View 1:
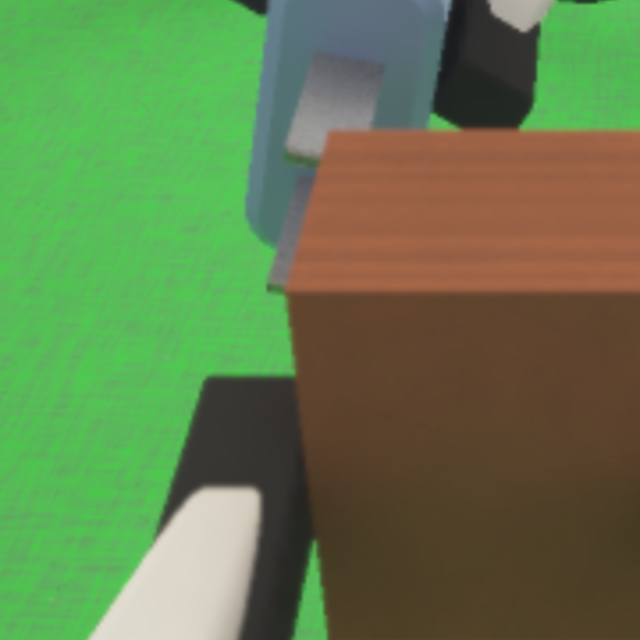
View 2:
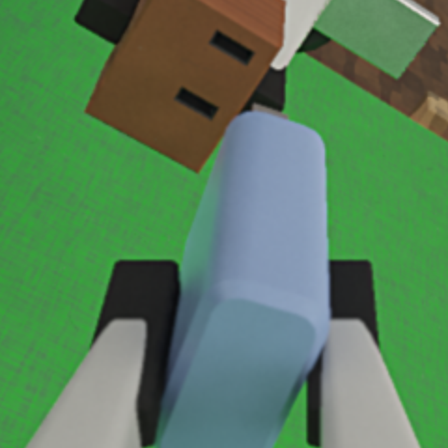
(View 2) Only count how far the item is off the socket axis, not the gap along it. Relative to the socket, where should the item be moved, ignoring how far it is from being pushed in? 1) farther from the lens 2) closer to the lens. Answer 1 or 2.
2
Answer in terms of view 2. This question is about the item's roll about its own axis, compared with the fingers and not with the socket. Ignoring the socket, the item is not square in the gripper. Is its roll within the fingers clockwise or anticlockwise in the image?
Clockwise
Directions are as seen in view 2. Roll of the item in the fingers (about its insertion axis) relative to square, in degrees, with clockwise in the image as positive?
20°
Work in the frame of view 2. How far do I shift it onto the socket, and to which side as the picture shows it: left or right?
9.4 mm to the left
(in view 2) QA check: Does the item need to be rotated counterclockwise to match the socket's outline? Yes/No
No
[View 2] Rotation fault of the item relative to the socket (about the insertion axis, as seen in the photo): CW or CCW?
CCW
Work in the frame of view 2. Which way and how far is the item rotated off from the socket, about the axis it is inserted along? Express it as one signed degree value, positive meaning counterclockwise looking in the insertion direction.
+12°
